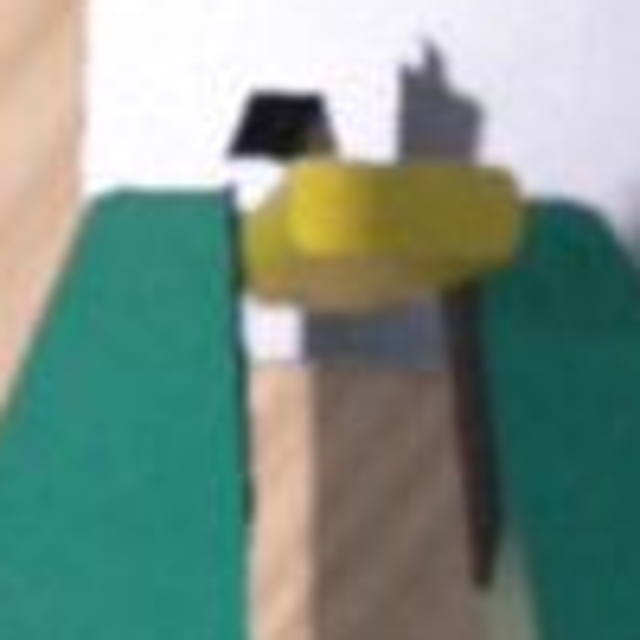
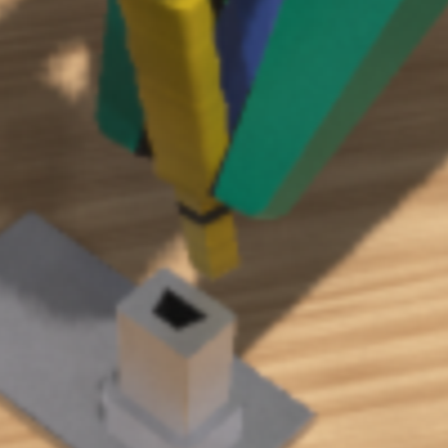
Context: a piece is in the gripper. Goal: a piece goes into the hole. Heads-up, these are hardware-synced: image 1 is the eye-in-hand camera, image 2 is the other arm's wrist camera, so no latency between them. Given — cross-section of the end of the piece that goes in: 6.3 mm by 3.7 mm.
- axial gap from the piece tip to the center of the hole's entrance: 0.6 mm
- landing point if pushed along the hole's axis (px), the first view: [305, 276]
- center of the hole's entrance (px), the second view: [176, 311]
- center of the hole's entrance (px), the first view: [284, 126]
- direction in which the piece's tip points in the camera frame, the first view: [0.01, 0.01, 1.00]
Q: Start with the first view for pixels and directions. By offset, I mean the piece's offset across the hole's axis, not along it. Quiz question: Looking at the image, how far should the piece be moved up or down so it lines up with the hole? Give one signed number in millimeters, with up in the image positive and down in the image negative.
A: +8.4 mm
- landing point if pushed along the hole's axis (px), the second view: [211, 267]
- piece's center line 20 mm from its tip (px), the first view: [345, 249]
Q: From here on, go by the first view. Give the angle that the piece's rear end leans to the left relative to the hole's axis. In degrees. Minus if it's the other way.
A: -5
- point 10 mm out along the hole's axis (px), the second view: [178, 254]
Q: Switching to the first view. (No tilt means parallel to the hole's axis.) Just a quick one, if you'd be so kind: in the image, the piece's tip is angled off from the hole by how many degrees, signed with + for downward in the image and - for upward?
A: +8°
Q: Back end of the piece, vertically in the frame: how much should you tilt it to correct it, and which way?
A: 8°, down
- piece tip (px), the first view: [305, 277]
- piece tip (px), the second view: [211, 264]
